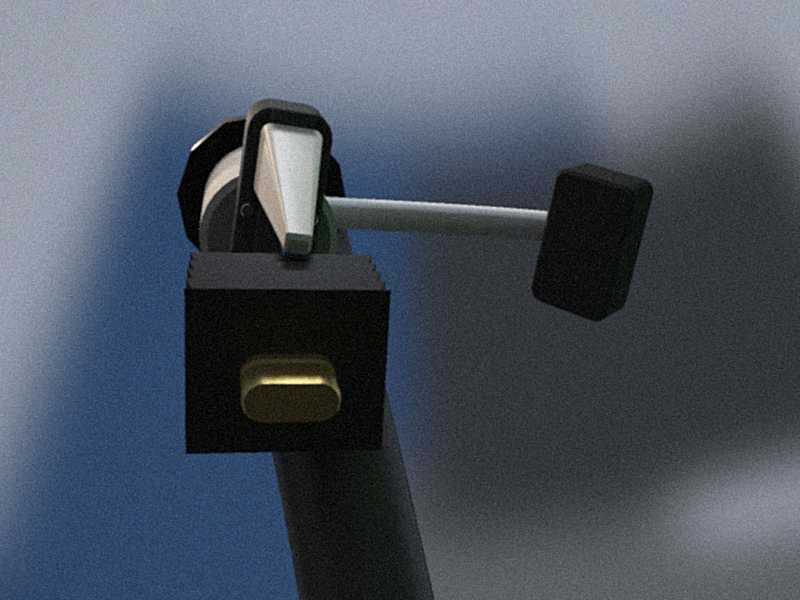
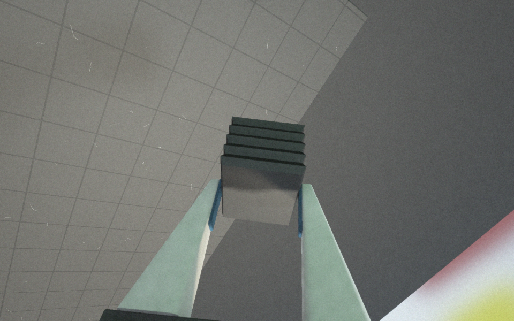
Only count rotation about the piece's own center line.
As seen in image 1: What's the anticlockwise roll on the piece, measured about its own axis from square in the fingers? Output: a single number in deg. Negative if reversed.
7

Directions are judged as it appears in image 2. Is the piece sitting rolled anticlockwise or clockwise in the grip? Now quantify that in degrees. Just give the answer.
clockwise, 7°

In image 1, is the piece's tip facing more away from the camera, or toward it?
toward

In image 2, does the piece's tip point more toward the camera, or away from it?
away
